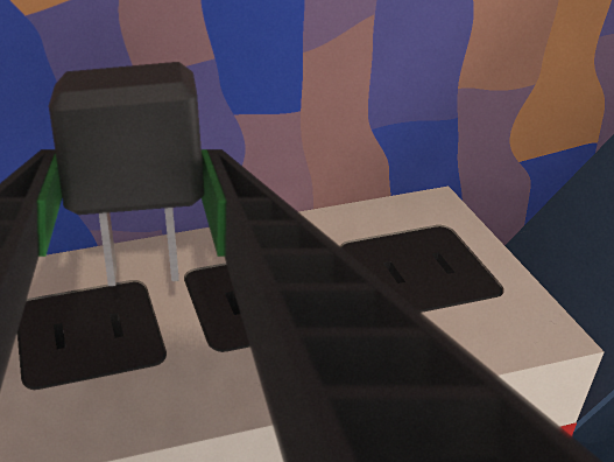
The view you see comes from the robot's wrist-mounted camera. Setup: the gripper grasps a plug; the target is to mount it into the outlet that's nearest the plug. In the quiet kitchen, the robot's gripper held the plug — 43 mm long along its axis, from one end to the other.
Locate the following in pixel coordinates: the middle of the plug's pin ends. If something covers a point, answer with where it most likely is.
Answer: [143, 275]

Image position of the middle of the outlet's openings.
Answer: [88, 330]

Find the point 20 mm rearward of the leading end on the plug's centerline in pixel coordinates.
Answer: [134, 188]

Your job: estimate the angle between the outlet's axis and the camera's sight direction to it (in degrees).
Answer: 41

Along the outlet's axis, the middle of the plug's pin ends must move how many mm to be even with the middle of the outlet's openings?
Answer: 19.2 mm

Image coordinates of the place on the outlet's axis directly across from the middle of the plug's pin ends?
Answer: [82, 265]

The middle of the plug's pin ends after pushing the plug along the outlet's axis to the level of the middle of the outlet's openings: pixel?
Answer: [145, 340]

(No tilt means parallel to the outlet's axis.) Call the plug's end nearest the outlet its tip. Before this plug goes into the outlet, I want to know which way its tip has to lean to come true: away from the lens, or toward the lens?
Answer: Away from the lens

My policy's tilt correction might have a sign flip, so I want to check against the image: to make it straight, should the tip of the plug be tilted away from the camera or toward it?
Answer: The tip should be tilted away from the camera.

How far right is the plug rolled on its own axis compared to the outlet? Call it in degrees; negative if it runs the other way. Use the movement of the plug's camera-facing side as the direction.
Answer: -12

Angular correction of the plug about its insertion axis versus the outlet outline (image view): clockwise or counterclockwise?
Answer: counterclockwise

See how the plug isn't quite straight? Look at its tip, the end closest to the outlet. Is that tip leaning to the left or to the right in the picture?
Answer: Right

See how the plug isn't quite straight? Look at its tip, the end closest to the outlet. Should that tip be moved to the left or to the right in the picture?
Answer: Left

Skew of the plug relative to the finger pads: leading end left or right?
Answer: Right

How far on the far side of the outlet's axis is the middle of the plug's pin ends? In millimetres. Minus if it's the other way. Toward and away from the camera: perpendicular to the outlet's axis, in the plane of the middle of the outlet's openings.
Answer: -3.9

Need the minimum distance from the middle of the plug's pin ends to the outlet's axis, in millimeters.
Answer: 13.0
